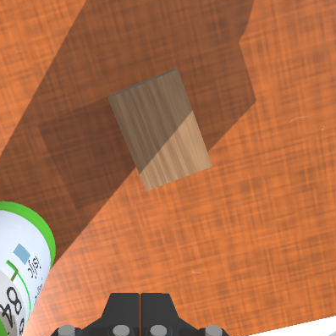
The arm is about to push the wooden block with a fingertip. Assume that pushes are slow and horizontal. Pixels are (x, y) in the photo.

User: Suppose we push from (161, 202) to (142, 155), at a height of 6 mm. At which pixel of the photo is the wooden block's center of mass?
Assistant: (160, 129)

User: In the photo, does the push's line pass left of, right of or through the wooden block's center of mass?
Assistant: Left of it

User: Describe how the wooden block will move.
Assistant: It slides, and turns clockwise by about 25° (seen from above).
